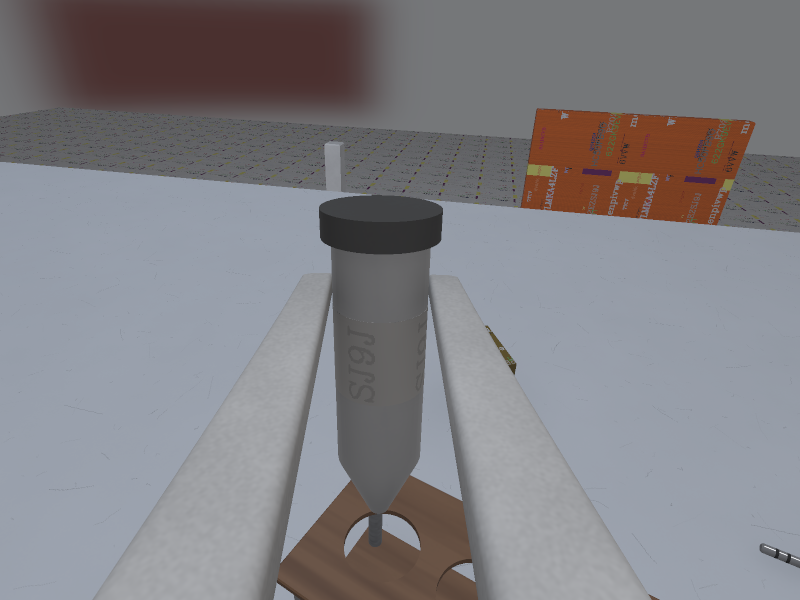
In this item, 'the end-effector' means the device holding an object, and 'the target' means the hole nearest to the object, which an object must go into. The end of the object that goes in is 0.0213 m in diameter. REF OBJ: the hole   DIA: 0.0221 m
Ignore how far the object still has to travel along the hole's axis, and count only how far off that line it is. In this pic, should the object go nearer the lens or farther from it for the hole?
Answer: Nearer

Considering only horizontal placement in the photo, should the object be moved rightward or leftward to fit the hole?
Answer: It should be moved rightward.

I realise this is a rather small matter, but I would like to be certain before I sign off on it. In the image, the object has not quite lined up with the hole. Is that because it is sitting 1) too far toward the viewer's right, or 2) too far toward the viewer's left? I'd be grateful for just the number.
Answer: 2

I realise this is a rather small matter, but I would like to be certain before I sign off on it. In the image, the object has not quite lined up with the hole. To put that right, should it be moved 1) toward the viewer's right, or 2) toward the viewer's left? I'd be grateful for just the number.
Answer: 1

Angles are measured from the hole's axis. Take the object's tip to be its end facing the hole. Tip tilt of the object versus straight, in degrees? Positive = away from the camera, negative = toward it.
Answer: -6.2°

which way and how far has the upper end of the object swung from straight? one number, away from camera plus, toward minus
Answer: +6.2°
